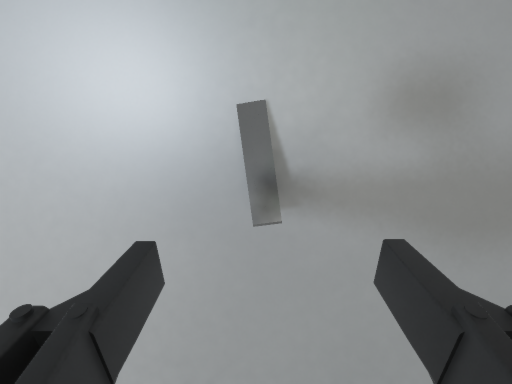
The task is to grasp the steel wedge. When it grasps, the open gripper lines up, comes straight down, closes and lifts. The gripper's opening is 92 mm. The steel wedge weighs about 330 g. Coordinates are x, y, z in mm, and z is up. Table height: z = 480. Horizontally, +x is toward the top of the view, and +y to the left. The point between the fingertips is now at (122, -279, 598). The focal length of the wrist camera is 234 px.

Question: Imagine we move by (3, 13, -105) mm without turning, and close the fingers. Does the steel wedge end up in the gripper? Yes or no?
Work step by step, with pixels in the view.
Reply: Open fingertips: (193, 177) and (304, 175)
Their height above the table: 14 mm
Way in: clear.
The fingers overlap it by 16 mm from their tips.
Width at the pads: 22 mm
Once gripped, the pads press on it head-on.
Weight: about 330 g
Center of mass: (261, 176), 1 mm horizontally from the middle of where it's gripped
The pads can hold that.
Answer: Yes
